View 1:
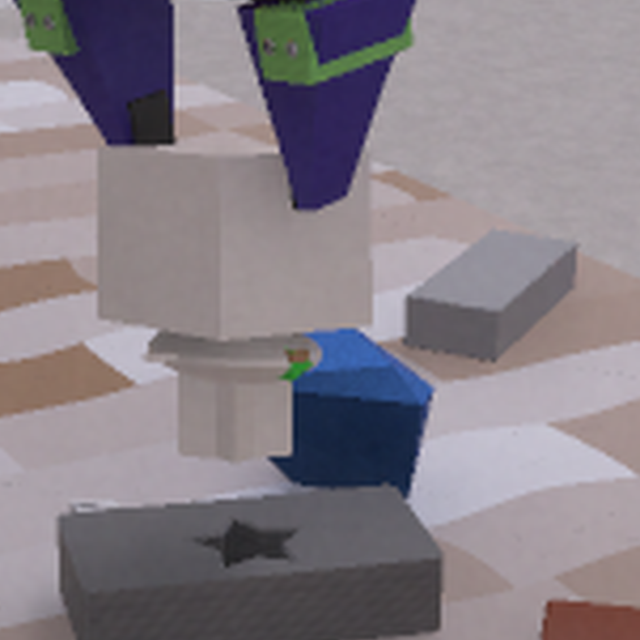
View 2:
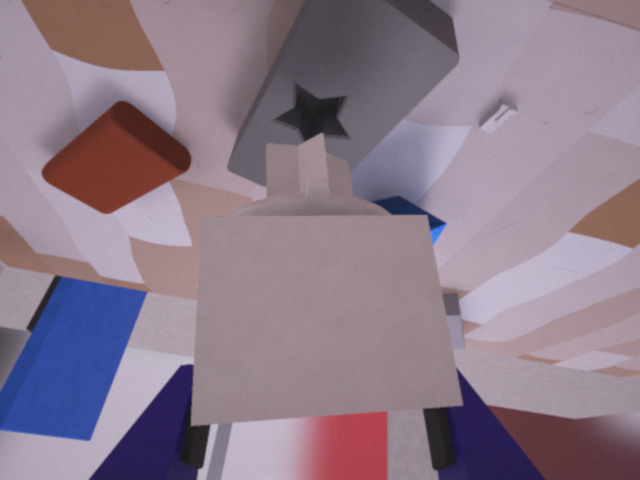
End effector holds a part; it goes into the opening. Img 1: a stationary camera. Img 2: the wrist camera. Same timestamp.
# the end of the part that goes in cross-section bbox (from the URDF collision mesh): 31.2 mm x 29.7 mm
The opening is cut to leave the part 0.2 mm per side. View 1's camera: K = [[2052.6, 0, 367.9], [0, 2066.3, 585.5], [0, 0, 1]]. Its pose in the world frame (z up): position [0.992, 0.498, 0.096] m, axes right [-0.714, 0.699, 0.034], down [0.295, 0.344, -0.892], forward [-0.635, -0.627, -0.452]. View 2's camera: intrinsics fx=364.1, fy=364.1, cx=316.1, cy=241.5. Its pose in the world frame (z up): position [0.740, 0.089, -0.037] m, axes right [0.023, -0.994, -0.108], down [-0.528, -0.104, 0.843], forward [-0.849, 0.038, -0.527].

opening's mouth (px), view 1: (248, 541)
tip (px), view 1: (235, 453)
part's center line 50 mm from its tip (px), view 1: (233, 271)
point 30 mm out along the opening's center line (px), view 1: (248, 444)
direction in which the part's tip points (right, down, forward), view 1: [-0.01, 0.97, 0.25]
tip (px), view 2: (303, 160)
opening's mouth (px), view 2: (314, 119)
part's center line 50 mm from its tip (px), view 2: (312, 296)
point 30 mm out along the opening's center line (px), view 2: (305, 173)
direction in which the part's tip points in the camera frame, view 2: [-0.07, -0.91, 0.41]
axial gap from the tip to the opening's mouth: 28.9 mm
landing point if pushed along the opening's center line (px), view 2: (313, 108)
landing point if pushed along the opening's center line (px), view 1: (235, 547)

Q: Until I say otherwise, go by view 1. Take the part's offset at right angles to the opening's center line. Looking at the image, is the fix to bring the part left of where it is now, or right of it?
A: The fix is to bring it right.

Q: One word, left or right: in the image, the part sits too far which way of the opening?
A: left

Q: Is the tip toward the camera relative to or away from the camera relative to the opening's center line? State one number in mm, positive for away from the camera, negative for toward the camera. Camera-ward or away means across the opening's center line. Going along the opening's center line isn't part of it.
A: -4.0

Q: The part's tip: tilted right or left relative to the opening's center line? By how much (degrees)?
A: right, 1°

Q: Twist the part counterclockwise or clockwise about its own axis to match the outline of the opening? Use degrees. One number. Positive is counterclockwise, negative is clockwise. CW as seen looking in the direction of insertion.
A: -23

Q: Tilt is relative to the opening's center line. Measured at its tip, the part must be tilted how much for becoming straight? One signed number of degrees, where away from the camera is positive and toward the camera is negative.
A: +13°

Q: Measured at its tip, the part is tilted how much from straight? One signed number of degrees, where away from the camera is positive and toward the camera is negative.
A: -13°
